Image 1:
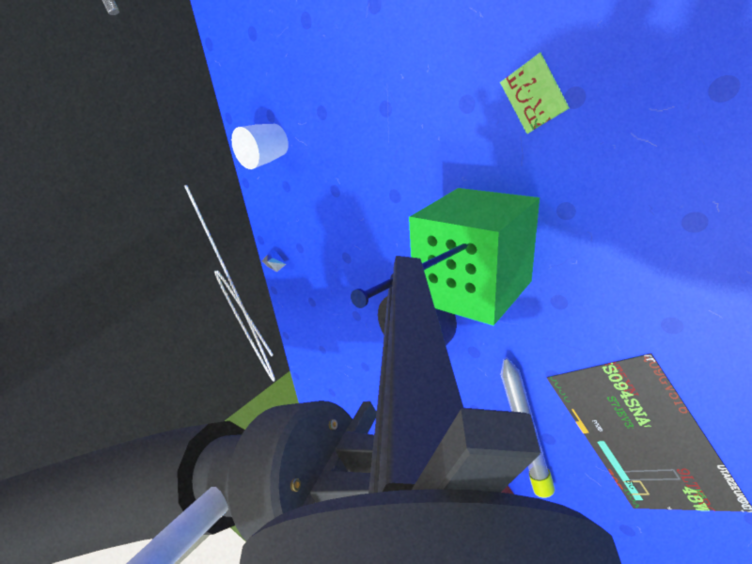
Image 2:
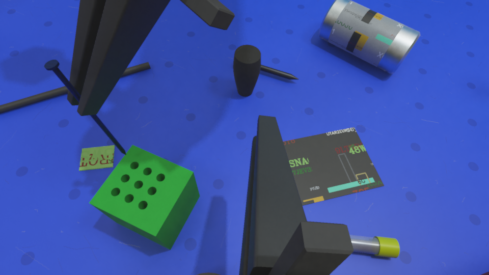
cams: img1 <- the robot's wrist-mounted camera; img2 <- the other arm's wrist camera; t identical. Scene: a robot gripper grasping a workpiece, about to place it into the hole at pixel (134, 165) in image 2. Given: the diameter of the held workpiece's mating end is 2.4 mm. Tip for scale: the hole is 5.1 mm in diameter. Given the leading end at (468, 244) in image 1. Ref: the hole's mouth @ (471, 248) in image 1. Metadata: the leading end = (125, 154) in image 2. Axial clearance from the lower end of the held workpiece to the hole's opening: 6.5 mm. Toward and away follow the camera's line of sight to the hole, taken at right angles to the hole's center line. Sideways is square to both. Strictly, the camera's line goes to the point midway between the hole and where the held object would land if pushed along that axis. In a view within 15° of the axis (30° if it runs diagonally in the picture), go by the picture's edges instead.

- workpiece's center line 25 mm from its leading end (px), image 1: (436, 260)
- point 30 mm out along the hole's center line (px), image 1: (432, 280)
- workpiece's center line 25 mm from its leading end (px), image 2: (104, 129)
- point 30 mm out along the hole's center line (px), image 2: (117, 140)
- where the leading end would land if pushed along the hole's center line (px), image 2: (129, 159)
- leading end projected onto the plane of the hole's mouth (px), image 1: (475, 238)
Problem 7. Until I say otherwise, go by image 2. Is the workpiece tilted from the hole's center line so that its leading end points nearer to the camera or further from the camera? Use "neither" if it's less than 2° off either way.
nearer
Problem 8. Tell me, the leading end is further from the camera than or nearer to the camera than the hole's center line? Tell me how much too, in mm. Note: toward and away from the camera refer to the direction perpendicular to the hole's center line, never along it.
5.3 mm further
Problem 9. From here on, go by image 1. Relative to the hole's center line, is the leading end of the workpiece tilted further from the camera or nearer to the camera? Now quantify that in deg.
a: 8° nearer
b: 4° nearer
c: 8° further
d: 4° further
c
